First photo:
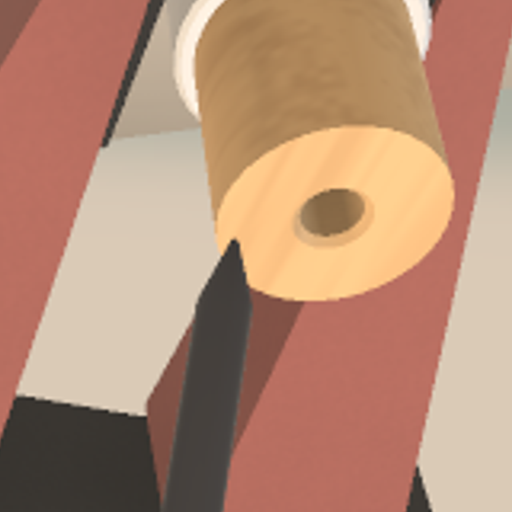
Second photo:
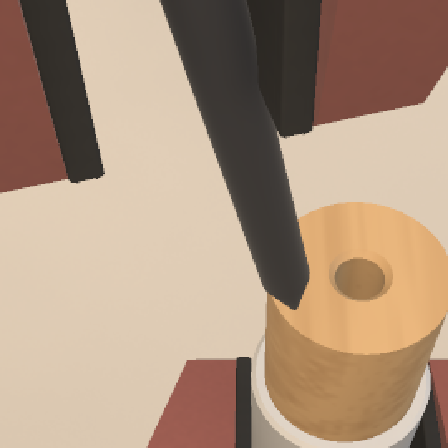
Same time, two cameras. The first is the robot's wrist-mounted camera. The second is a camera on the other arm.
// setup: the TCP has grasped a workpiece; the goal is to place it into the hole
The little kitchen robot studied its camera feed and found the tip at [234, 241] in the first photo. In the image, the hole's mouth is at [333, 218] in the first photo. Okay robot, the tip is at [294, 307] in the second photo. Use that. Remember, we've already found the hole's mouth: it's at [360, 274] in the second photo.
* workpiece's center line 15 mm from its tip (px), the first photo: [208, 408]
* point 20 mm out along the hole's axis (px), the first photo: [374, 435]
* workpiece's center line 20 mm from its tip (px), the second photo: [256, 178]
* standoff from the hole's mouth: 0.2 mm
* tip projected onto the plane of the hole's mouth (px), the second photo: [294, 308]
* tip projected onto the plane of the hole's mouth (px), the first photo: [234, 239]
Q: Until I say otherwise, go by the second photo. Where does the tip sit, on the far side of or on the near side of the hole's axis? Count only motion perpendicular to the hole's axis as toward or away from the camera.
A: near side
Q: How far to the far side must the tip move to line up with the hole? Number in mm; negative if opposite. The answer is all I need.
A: 4.6
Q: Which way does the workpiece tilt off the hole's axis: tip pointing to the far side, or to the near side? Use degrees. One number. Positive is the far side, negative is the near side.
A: 10
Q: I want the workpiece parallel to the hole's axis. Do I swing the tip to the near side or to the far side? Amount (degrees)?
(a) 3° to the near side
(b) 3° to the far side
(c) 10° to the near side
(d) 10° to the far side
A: c
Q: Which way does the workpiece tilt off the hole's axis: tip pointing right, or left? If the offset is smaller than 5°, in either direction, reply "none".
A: right
